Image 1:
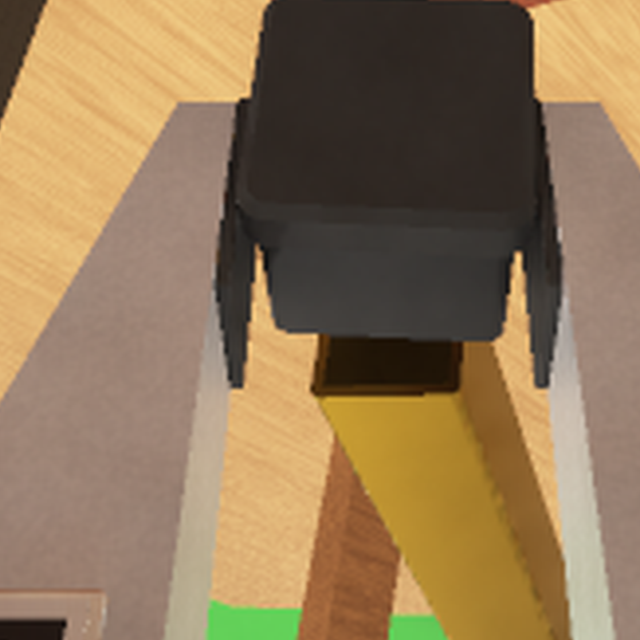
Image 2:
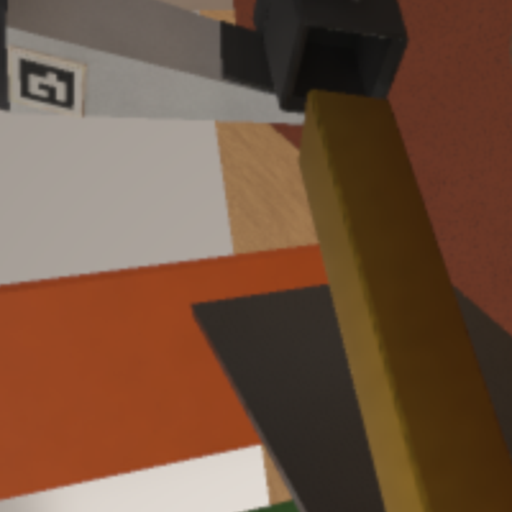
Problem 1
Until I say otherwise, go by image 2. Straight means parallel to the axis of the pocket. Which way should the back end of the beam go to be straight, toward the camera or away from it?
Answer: Away from the camera, by 14°.
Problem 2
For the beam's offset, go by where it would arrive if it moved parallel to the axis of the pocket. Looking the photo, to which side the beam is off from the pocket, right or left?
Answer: Left
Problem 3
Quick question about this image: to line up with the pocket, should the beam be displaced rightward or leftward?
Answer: It should be displaced rightward.
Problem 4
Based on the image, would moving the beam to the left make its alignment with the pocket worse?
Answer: Yes
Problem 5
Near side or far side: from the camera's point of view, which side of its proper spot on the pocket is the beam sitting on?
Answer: Near side
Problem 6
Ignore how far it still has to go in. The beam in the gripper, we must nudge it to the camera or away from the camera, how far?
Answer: Away from the camera, 1.4 mm.
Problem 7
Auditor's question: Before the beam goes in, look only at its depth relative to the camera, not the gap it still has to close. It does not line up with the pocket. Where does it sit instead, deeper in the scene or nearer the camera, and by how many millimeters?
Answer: Nearer the camera, 1.4 mm
